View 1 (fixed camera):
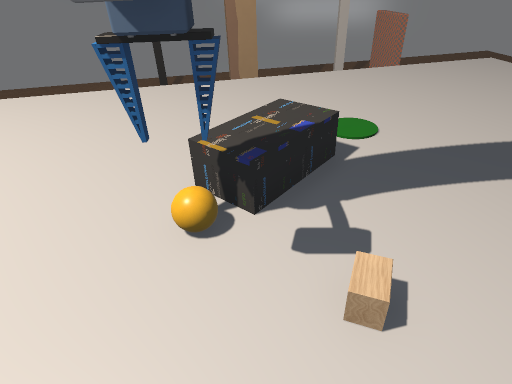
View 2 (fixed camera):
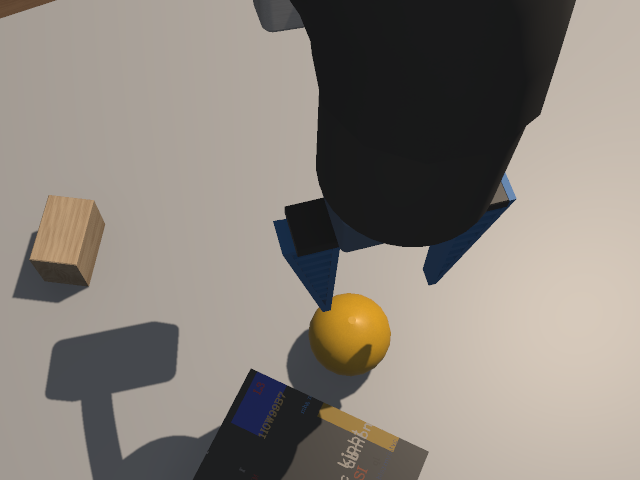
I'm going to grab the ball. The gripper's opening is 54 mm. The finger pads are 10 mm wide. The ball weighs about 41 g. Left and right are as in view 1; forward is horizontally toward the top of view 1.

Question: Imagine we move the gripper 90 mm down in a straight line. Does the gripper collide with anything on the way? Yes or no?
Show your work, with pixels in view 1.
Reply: Path of the gripper's tip: (175, 139) to (188, 213)
Height above the table: 106 mm to 16 mm
After 64 mm, a finger hits the ball at (210, 195).
Answer: Yes
